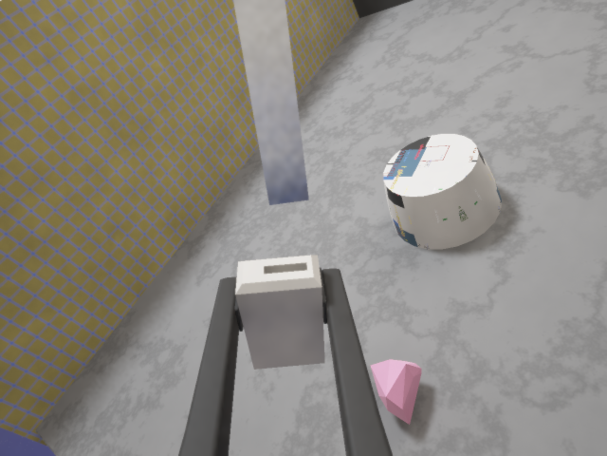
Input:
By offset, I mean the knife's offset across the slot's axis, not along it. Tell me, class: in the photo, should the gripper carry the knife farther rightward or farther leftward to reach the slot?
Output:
It should carry it farther leftward.
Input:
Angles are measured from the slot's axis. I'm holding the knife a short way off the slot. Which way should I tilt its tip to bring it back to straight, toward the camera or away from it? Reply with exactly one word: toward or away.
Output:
away
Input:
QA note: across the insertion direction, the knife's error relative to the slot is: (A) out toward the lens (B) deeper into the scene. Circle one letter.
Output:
B
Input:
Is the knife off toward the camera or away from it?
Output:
away
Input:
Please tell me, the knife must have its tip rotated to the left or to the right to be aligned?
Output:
To the left.
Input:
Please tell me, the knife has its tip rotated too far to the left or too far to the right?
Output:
Too far to the right.
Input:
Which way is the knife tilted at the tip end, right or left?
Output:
Right
